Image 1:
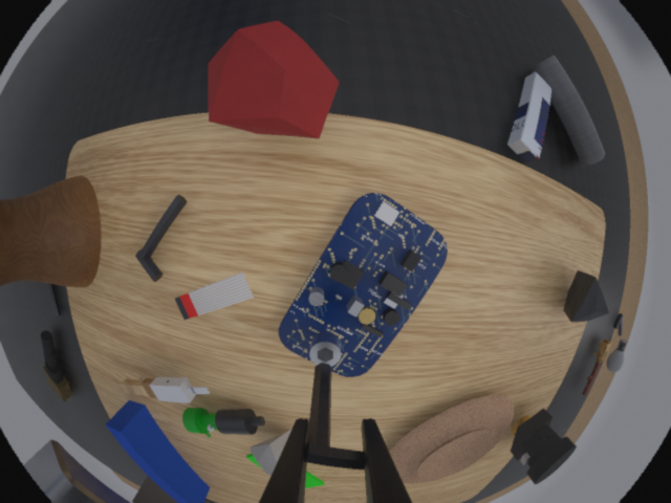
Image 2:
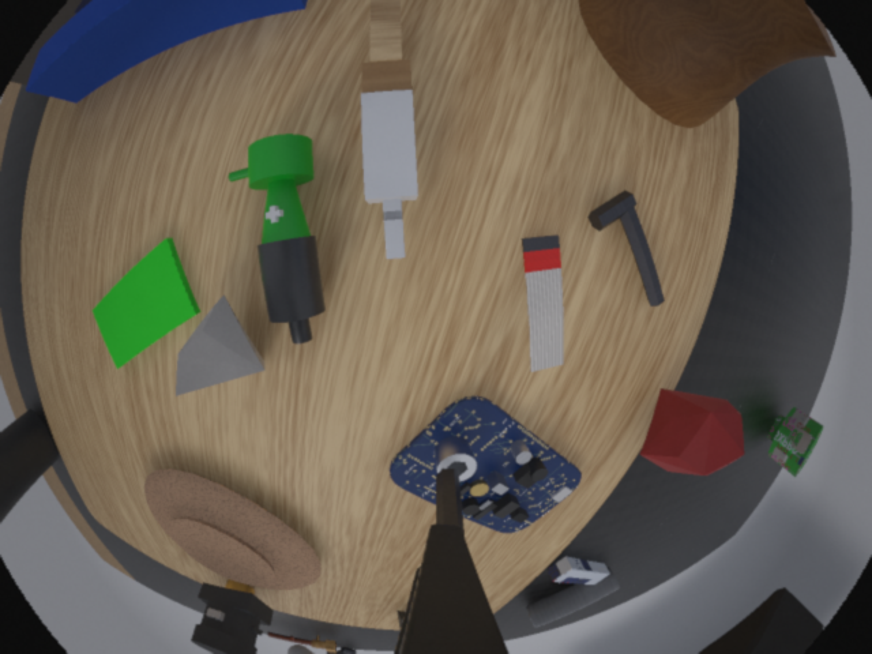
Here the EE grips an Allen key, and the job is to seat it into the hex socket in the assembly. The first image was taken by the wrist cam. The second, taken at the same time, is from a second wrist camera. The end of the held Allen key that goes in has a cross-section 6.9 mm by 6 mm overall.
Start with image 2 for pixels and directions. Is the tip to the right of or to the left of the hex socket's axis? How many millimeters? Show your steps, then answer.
Tip at (447, 474), hex socket at (457, 468)
Gap along the axis ≈ 3.7 mm
Pushed straight in, it lands at (445, 466)
Its miss has a component of 10.5 px left
Scale that way ≈ 3.23 px/mm
Offset = 10.5 / 3.23 = 3.3 mm
Answer: Left, 3.3 mm
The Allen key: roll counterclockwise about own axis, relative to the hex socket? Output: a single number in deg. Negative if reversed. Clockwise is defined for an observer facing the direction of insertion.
+11
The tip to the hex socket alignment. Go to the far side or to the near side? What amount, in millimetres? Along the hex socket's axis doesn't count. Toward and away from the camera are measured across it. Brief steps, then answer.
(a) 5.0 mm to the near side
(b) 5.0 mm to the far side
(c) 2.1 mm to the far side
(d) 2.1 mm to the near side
Image 2: tip at (447, 474), hex socket at (457, 468)
Image 1: tip at (323, 367), hex socket at (325, 355)
Let g be the gap along the axis, d the offset away from image 2's camera, and s the offset to the right in image 2
s ≈ -3.2 mm
In image 2 it looks 1.1 mm out along the axis: 0.71 g + 0.71 d + 0.02 s = 1.1
In image 1 it looks -0.6 mm across the axis (right is positive): 0.91 d - 0.41 s = -0.6
Solving: g = 3.7 mm, d = -2.1 mm
Answer: c
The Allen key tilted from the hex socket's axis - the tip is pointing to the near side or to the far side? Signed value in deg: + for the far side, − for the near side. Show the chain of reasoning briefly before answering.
Tip at (447, 474)
10 mm back along its center line: (448, 498)
If it were straight, that would be at (452, 499)
The difference has a component of 1.5 px to the near side
At about 2.24 px/mm, that's 1.5 / 2.24 = 0.7 mm
Its rear end leans asin(0.7 / 10) = 4° that way, so its tip points to the far side
Answer: +4
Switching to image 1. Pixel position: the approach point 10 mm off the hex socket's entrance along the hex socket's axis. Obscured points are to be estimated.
(324, 369)
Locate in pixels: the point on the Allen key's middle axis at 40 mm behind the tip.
(317, 459)
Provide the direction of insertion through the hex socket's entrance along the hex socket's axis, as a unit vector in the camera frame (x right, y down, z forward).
[-0.02, -0.13, 0.99]
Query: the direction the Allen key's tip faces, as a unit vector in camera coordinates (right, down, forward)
[0.00, -0.25, 0.97]
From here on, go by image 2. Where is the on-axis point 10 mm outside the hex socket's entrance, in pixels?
(462, 491)
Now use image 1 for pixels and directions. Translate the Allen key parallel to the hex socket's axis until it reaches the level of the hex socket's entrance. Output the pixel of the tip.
(323, 362)
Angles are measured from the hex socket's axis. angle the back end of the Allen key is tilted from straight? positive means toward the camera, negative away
-7°
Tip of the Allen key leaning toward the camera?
Yes
